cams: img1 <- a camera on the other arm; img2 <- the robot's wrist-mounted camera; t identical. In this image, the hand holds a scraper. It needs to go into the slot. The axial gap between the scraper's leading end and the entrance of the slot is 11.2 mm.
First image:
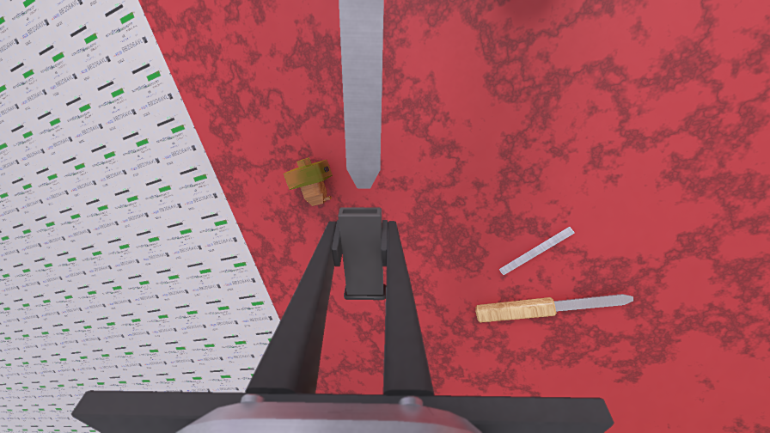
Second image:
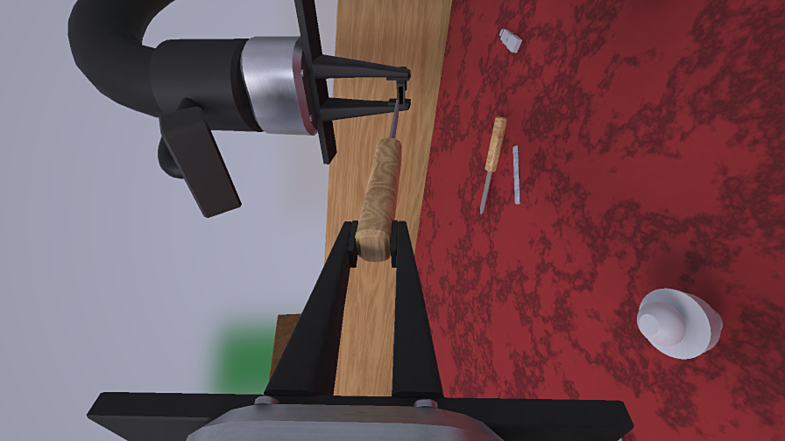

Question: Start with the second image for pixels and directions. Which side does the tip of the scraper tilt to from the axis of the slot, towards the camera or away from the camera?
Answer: Towards
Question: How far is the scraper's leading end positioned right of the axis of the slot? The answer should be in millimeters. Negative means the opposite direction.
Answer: -1.7
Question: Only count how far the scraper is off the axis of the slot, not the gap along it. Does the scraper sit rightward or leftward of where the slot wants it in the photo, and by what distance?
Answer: Leftward, 1.7 mm
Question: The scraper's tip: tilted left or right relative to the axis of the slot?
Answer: Right
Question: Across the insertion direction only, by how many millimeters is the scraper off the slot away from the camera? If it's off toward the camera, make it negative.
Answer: +2.4 mm
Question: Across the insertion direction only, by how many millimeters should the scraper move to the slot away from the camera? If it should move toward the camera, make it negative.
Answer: -2.4 mm
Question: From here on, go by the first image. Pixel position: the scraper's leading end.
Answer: (363, 188)
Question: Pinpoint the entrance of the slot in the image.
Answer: (359, 211)
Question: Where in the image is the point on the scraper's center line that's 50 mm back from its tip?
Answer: (361, 33)
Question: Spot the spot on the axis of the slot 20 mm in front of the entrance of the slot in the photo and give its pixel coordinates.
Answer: (356, 163)
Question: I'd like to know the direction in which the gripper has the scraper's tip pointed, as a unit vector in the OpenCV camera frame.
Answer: [-0.03, 0.81, 0.59]
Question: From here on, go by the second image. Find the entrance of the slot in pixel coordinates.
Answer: (401, 95)
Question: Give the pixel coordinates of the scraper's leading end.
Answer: (398, 103)
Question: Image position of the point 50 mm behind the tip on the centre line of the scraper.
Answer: (392, 135)
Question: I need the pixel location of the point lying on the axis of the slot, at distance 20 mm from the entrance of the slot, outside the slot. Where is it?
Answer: (400, 104)
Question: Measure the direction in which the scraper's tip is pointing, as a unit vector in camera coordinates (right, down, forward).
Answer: [0.08, -0.65, 0.76]
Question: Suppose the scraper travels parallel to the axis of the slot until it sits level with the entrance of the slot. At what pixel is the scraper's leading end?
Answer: (398, 98)
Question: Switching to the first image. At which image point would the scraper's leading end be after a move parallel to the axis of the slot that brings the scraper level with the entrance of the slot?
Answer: (365, 213)
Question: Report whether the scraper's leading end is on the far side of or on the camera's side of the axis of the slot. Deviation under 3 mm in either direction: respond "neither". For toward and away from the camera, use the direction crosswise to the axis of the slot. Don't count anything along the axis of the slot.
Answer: neither
